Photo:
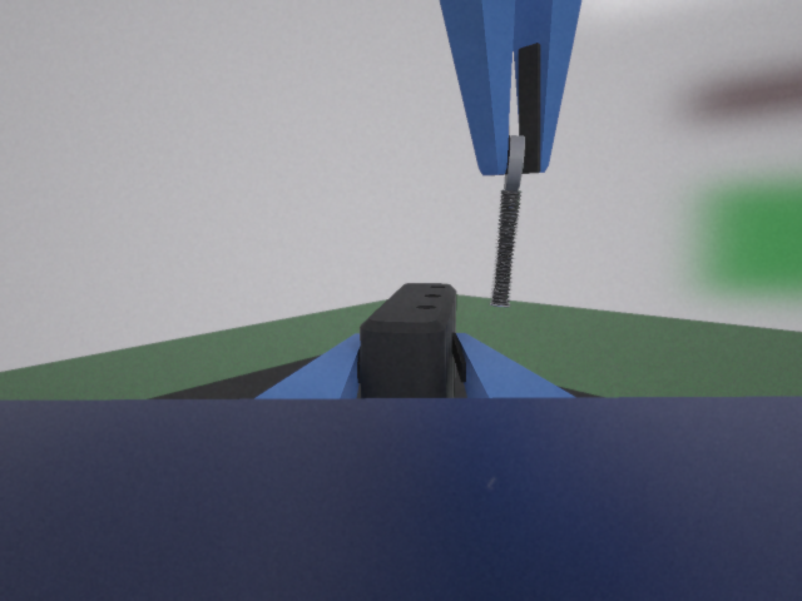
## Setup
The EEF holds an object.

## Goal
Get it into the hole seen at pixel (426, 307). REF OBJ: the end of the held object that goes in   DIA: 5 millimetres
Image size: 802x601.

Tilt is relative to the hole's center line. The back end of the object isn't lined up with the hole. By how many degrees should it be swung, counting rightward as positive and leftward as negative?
-4°
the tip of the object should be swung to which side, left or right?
right
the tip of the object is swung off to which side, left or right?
left
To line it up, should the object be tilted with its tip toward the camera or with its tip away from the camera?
Tilt it 5° with its tip away from the camera.
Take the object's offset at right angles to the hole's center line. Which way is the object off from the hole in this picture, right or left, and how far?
Right, 18.3 mm
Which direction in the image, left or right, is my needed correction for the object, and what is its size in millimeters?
Left, 18.3 mm
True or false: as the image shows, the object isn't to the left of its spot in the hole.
True
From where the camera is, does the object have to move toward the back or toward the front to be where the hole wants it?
back
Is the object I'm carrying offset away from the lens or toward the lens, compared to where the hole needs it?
It's offset toward the lens.
